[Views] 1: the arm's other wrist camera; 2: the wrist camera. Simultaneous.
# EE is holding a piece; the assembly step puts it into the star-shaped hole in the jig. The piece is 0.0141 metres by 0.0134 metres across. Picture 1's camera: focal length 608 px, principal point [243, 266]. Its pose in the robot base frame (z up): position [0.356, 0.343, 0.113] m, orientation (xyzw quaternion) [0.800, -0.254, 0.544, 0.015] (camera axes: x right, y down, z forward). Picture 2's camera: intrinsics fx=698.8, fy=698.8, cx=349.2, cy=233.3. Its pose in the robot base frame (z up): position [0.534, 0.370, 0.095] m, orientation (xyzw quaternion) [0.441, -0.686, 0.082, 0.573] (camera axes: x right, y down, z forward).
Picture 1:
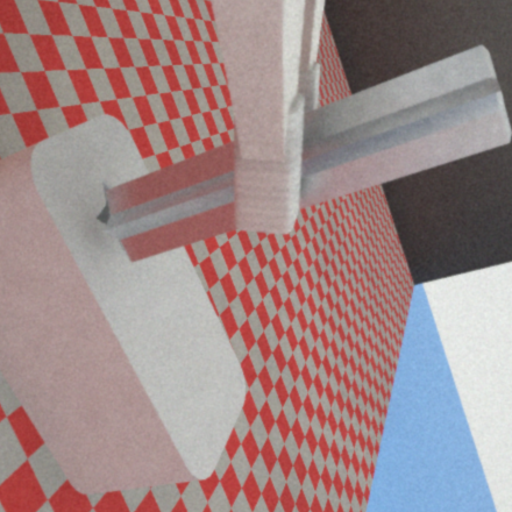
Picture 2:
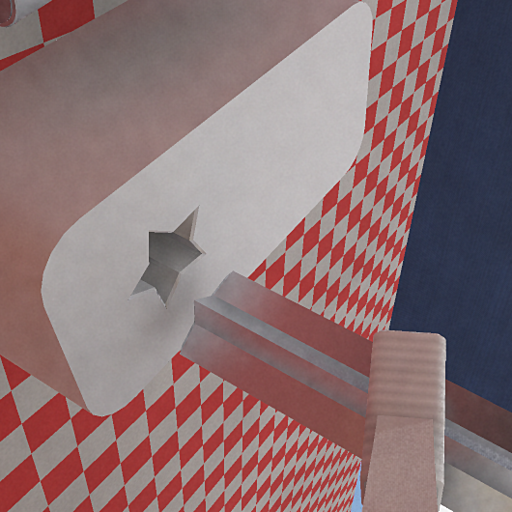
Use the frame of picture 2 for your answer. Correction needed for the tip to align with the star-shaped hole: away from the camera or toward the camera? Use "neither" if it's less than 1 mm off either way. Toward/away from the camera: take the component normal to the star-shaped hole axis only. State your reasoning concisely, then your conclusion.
Picture 2: tip at [208, 314], star-shaped hole at [171, 260]
Picture 1: tip at [122, 225], star-shaped hole at [121, 215]
Let g be the gap along the axis, d the offset away from picture 2's camera, and s the offset downward in picture 2
s ≈ 4.3 mm
In picture 2 it looks 8.6 mm out along the axis: 0.86 g + 0.52 d - 0.01 s = 8.6
In picture 1 it looks -0.4 mm out along the axis: 0.84 g - 0.42 d - 0.36 s = -0.4
Solving: g = 5.3 mm, d = 7.9 mm
So: toward

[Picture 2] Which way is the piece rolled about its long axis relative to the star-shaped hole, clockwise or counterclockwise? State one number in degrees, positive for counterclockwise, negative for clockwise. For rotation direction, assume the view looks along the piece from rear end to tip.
5
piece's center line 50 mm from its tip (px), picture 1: [380, 135]
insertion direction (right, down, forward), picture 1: [-0.88, 0.25, 0.41]
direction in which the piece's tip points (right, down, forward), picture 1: [-0.88, 0.25, 0.41]
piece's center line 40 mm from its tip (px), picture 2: [454, 448]
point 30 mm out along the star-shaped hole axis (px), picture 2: [354, 356]
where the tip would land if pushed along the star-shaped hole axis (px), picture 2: [180, 299]
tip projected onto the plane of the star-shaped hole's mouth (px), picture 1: [100, 233]

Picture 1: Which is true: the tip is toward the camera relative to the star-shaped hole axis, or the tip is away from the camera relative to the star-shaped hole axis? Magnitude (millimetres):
toward, 8.8 mm

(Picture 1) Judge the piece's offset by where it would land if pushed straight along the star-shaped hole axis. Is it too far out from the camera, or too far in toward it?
Too far in toward the camera, 8.8 mm.

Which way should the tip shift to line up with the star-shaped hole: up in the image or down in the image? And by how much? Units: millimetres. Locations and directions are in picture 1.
up, 1.9 mm
